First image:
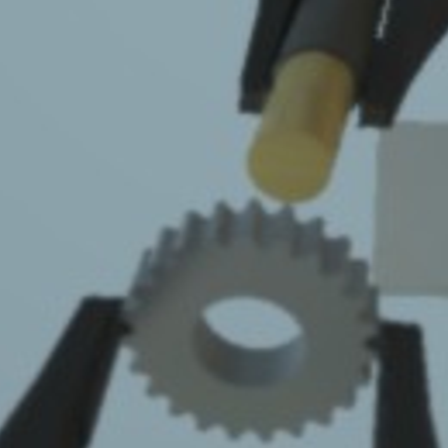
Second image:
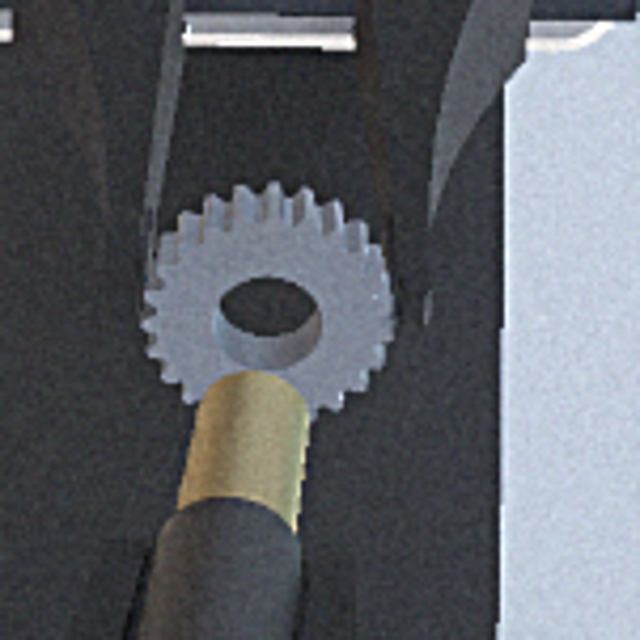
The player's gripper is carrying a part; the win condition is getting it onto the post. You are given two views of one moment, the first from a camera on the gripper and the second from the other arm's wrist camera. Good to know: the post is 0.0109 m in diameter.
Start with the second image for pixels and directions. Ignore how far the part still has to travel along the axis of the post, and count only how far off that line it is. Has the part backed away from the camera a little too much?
Yes
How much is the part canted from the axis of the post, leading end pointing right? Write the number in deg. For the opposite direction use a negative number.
5
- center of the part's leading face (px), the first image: (255, 304)
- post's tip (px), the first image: (288, 166)
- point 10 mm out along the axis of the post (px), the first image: (274, 207)
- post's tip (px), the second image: (253, 417)
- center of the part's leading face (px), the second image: (267, 324)
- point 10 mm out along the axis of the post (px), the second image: (262, 366)
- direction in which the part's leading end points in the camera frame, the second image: [0.01, 0.34, -0.94]
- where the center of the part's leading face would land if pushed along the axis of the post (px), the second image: (246, 447)
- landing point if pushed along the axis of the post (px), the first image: (293, 191)
